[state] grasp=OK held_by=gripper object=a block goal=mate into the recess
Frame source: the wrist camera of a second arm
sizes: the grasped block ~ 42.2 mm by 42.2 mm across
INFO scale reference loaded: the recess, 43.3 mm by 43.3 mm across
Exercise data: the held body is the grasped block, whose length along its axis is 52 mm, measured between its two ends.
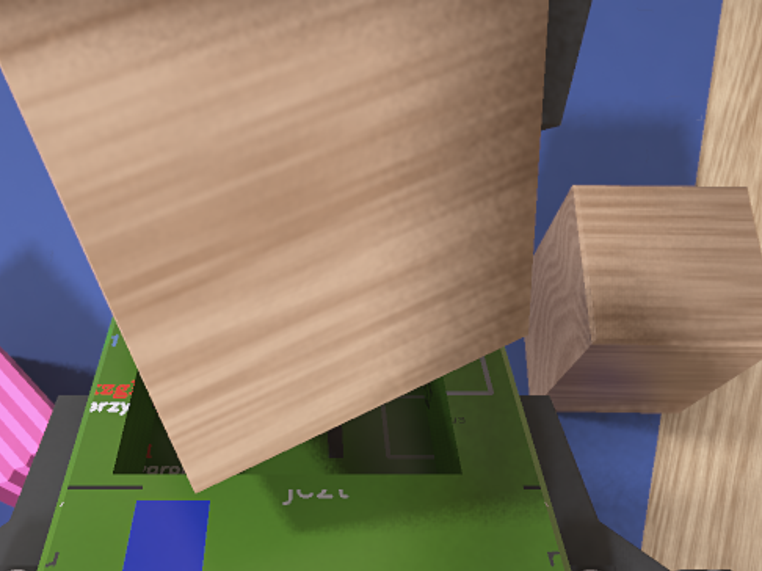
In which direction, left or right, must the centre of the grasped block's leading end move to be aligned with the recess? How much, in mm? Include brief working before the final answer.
Leading end at [293, 316], recess at [289, 356]
Gap along the axis ≈ 10.2 mm
Pushed straight in, it lands at [294, 372]
Its miss has a component of 4.0 px right
Scale that way ≈ 6.98 px/mm
Offset = 4.0 / 6.98 = 0.6 mm
=> 0.6 mm left
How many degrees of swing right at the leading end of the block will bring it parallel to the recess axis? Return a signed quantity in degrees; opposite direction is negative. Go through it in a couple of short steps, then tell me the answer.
Leading end at [293, 316]
30 mm back along its center line: [242, 95]
If it were straight, that would be at [290, 91]
The difference has a component of 48.1 px left
At about 9.67 px/mm, that's 48.1 / 9.67 = 5.0 mm
Its back end leans asin(5.0 / 30) = 10° that way, so its leading end points right
=> -10
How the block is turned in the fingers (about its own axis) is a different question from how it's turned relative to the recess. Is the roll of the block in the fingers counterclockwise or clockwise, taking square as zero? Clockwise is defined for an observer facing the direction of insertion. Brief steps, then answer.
Across its leading end, its midline runs from [150, 379] to [424, 259]
Square in the fingers, that would run from [146, 335] to [448, 296]
So it's rolled about 25° counterclockwise
=> Counterclockwise
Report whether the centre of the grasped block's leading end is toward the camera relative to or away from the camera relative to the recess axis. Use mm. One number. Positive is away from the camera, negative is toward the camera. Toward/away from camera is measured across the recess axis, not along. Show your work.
Leading end at [293, 316], recess at [289, 356]
Gap along the axis ≈ 10.2 mm
Pushed straight in, it lands at [294, 372]
Its miss has a component of 16.5 px toward the camera
Scale that way ≈ 4.76 px/mm
Offset = 16.5 / 4.76 = 3.5 mm
=> -3.5
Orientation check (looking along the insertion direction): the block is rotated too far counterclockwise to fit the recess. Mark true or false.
True
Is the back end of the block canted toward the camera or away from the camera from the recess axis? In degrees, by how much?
0 degrees
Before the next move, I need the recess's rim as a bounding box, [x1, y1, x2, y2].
[112, 268, 462, 474]
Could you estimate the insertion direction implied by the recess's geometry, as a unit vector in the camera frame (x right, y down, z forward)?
[0.00, 0.72, 0.69]
